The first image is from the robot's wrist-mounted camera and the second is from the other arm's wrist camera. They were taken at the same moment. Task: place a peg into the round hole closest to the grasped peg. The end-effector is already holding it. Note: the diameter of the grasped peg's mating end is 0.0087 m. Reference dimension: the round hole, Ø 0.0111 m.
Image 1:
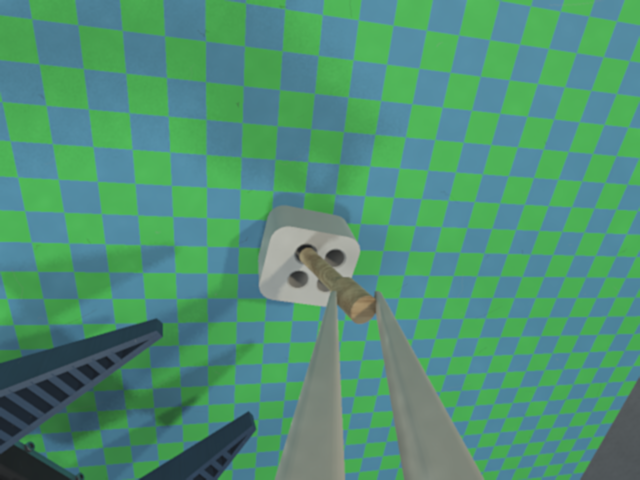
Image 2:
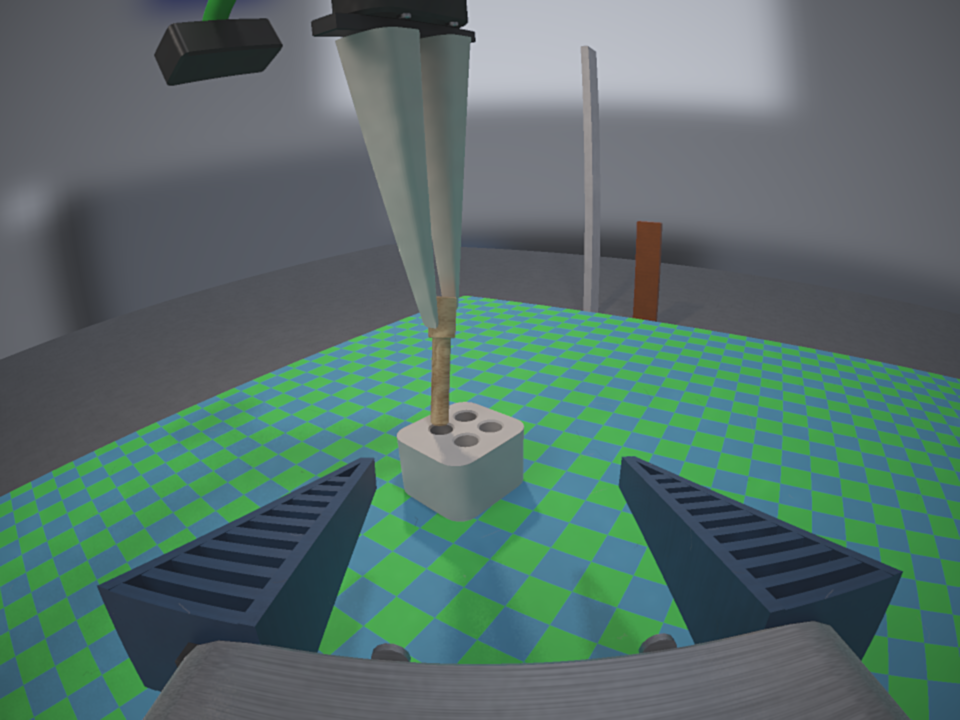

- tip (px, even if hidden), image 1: [306, 254]
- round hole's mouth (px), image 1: [305, 254]
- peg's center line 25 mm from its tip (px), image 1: [327, 274]
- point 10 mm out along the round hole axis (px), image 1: [308, 263]
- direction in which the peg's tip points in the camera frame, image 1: [-0.43, -0.32, 0.84]
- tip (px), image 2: [439, 424]
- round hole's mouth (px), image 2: [441, 428]
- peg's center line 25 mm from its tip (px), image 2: [440, 371]
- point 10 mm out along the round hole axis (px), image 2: [439, 409]
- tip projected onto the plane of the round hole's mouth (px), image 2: [439, 428]
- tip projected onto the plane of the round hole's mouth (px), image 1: [305, 253]
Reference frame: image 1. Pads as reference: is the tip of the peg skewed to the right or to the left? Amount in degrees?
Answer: left, 26°
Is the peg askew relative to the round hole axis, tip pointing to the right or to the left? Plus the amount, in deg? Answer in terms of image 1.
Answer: left, 16°
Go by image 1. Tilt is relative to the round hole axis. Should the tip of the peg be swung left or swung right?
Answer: It should be swung right.
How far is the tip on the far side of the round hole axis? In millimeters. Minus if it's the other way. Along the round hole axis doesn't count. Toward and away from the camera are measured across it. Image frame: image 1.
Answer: -0.7
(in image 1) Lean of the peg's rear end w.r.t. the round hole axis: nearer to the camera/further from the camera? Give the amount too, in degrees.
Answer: 0°
